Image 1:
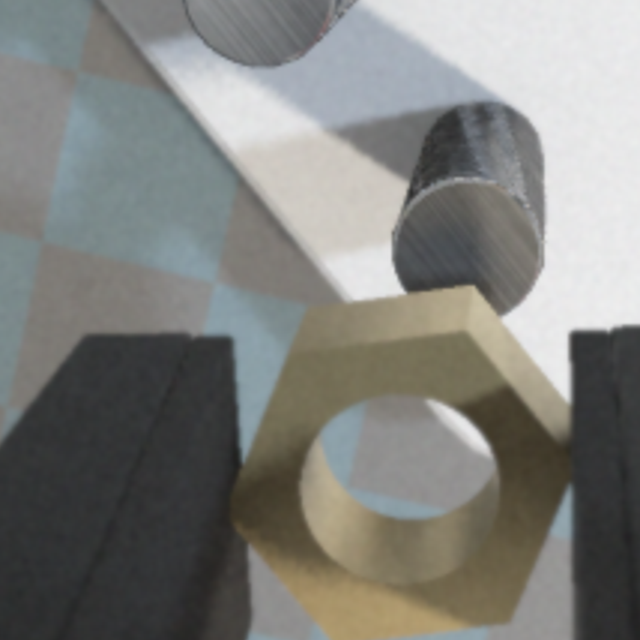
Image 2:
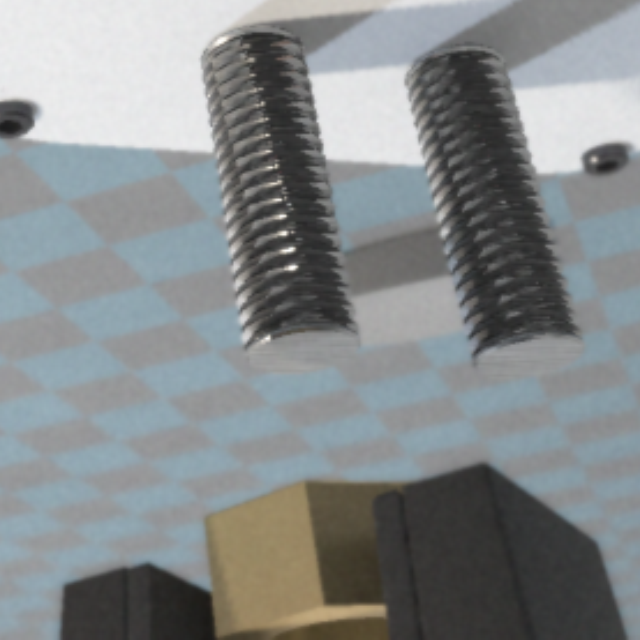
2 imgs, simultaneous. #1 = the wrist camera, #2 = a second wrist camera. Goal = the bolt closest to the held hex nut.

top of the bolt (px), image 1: [467, 252]
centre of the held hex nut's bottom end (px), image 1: [412, 432]
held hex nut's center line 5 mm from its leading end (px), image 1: [405, 465]
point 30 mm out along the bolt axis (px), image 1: [440, 406]
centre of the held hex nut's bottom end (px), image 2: [322, 515]
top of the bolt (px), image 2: [303, 353]
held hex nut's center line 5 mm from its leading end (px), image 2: [333, 585]
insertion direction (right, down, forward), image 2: [-0.08, -0.84, 0.54]
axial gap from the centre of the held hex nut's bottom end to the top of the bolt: 15 mm
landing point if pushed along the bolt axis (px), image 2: [289, 322]
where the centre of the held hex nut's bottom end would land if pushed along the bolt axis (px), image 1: [428, 351]

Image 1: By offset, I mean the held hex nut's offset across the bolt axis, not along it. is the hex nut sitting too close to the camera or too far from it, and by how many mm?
too far from the camera, 7 mm

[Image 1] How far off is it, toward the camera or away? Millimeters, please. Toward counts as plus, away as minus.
-7 mm

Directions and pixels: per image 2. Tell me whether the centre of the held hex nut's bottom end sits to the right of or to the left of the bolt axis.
left
